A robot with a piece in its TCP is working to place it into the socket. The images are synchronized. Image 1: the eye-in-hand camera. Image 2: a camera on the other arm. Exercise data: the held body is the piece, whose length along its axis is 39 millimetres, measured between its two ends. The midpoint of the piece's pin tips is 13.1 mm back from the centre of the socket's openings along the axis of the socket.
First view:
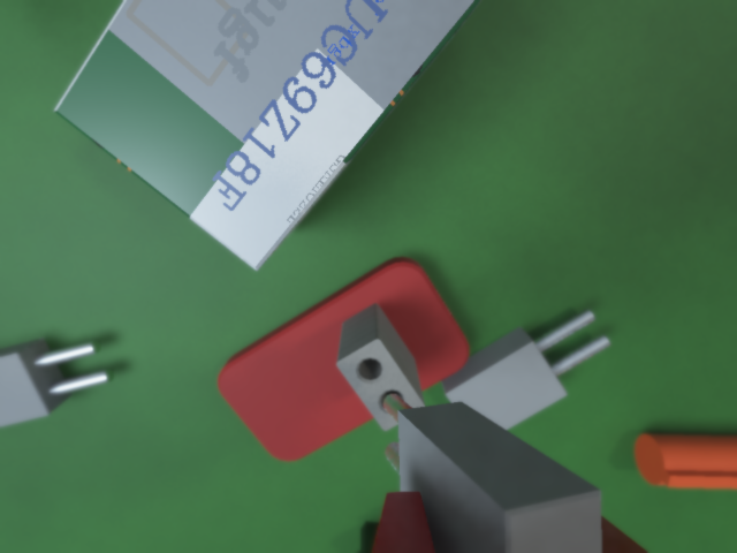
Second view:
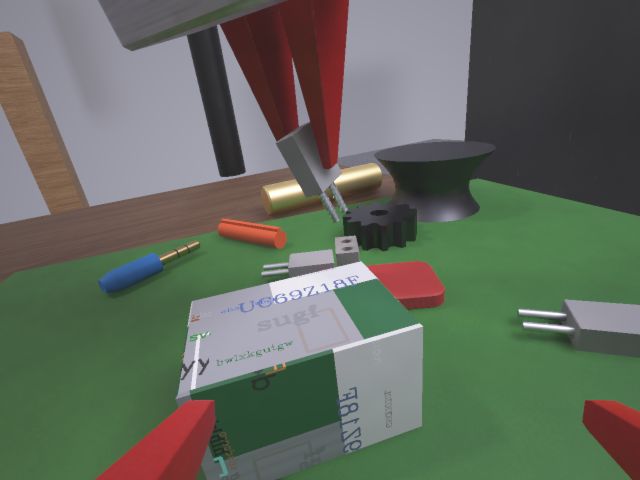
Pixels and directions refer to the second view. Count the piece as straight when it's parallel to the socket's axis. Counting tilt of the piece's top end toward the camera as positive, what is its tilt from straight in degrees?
3.2°
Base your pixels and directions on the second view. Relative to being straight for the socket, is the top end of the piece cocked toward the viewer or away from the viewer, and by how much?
Toward the viewer, 3.2°
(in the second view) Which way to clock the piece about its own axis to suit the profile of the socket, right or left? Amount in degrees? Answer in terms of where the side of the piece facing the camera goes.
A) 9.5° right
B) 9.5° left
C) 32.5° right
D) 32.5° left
C
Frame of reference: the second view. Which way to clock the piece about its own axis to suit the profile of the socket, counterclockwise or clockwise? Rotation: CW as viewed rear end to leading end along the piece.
Counterclockwise
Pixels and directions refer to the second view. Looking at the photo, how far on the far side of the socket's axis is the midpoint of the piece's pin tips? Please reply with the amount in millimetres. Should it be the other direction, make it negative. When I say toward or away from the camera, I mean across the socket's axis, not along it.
0.7
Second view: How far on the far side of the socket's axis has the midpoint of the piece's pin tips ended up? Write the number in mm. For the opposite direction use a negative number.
0.7
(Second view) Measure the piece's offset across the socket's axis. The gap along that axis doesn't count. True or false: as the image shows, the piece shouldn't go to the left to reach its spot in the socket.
True
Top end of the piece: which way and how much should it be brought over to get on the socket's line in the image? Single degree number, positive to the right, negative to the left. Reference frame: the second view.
21.0°
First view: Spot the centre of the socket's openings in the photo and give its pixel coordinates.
(381, 386)
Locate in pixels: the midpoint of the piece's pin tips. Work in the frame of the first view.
(393, 427)
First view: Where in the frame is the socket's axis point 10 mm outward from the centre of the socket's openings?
(383, 416)
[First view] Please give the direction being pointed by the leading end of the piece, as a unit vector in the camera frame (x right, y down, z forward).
[-0.28, -0.03, 0.96]
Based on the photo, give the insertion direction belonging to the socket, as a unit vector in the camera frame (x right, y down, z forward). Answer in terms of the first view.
[0.00, -0.27, 0.96]
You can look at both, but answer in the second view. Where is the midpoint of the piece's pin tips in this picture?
(340, 215)
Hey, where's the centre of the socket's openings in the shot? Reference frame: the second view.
(346, 244)
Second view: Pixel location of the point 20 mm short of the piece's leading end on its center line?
(319, 174)
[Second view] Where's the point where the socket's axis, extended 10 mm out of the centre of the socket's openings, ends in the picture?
(344, 223)
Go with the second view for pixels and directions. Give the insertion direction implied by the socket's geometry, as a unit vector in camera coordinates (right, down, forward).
[0.11, 0.92, 0.39]
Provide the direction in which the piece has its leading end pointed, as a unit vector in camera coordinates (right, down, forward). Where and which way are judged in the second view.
[0.46, 0.80, 0.38]
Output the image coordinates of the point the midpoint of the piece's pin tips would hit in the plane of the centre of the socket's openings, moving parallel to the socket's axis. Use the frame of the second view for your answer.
(343, 243)
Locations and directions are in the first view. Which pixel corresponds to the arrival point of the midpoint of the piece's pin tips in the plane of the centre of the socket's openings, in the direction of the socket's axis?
(389, 386)
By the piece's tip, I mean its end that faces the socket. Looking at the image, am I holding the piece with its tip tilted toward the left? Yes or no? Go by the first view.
Yes
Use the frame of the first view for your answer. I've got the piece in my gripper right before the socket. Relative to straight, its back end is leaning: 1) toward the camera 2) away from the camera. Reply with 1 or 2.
1
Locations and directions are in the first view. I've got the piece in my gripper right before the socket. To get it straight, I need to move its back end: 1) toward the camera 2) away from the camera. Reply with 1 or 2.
2
